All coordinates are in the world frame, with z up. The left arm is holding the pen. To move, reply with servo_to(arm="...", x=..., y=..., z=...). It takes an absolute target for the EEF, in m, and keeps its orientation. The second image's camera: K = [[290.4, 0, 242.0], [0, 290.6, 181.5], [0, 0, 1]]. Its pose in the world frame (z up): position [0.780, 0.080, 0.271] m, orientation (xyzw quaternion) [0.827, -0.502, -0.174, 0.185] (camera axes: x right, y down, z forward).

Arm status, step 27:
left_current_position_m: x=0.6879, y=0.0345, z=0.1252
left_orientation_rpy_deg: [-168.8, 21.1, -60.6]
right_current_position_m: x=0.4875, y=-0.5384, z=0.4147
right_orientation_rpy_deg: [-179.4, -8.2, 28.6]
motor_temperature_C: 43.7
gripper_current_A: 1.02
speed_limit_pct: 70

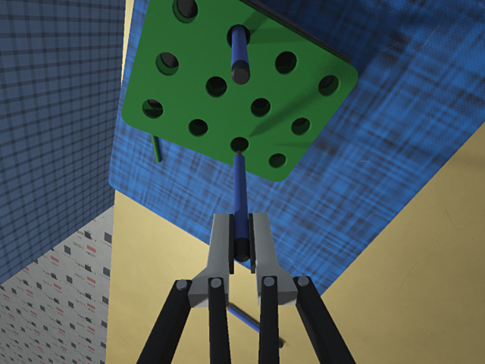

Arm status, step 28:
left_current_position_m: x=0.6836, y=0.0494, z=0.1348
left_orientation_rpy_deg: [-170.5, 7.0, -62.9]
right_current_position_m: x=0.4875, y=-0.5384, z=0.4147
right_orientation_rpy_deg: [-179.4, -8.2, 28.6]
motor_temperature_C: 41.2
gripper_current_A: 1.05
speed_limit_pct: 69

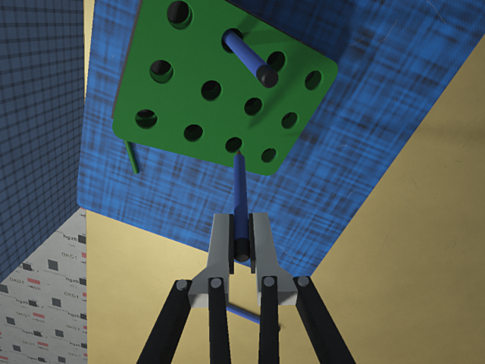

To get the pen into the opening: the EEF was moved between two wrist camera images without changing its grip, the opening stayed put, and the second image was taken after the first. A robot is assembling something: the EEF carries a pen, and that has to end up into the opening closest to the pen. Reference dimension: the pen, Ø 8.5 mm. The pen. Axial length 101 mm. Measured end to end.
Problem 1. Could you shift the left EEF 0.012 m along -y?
servo_to(arm="left", x=0.6836, y=0.0374, z=0.1348)
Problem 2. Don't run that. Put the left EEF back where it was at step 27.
servo_to(arm="left", x=0.6879, y=0.0345, z=0.1252)
